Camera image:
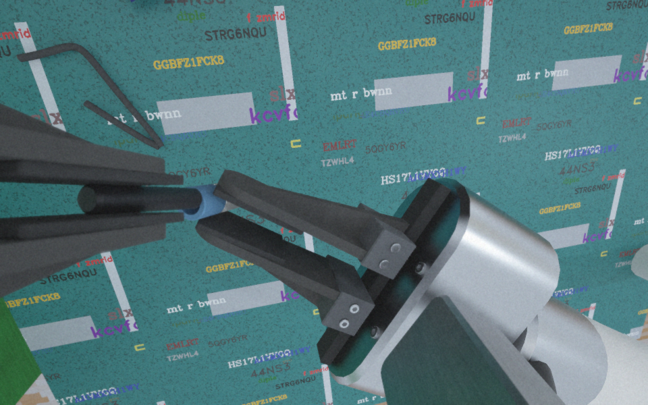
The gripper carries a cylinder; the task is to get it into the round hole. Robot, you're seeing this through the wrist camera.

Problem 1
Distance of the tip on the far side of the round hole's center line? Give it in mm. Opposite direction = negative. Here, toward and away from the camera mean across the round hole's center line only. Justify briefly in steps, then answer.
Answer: Tip at x=194, y=198, round hole at x=189, y=203
Gap along the axis ≈ 1.1 mm
Pushed straight in, it lands at x=196, y=198
Its miss has a component of 7.8 px towards the camera
Scale that way ≈ 2.59 px/mm
Offset = 7.8 / 2.59 = 3.0 mm
=> -3.0

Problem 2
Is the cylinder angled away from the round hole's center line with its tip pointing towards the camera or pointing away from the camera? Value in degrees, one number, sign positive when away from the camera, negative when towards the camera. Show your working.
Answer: Tip at x=194, y=198
30 mm back along its center line: x=116, y=199
If it were straight, that would be at x=116, y=212
The difference has a component of 2.3 px towards the camera
At about 3.42 px/mm, that's 2.3 / 3.42 = 0.7 mm
Its back end leans asin(0.7 / 30) = 1° that way, so its tip points away from the camera
=> 1

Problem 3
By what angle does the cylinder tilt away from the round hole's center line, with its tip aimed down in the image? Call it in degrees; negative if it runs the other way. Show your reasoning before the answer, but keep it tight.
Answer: Tip at x=194, y=198
30 mm back along its center line: x=116, y=199
If it were straight, that would be at x=116, y=212
The difference has a component of 13.2 px up in the image
At about 4.21 px/mm, that's 13.2 / 4.21 = 3.1 mm
Its back end leans asin(3.1 / 30) = 6° that way, so its tip points down in the image
=> 6
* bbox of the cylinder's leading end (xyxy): [187, 190, 201, 206]
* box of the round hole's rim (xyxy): [180, 192, 199, 214]
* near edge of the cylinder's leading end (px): x=201, y=197
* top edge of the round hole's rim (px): x=187, y=192
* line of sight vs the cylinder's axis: 35°
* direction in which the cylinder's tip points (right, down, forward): [0.21, -0.02, 0.98]
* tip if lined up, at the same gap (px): x=187, y=204
